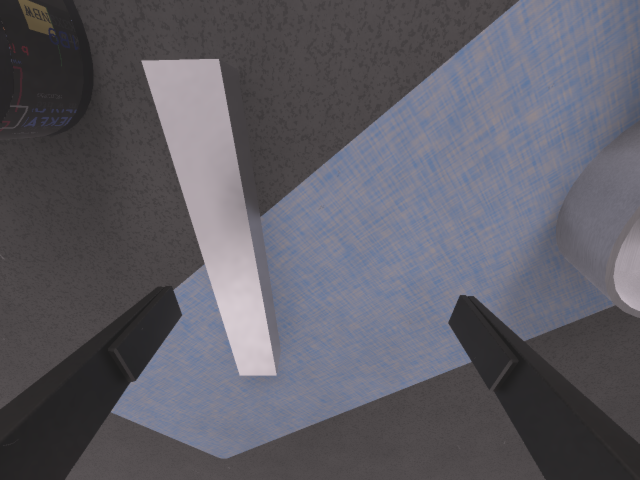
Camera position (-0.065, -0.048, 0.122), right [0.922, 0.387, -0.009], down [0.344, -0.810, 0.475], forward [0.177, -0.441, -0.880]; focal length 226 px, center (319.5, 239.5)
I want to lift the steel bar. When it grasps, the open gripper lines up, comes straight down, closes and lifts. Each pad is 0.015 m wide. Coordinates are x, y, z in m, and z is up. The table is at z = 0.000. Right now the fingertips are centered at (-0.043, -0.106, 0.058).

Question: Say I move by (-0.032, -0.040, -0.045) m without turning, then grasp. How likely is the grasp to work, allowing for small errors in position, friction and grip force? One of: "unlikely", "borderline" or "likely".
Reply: likely

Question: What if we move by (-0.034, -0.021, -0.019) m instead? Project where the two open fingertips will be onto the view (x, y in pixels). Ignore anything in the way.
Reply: (121, 281) and (345, 287)
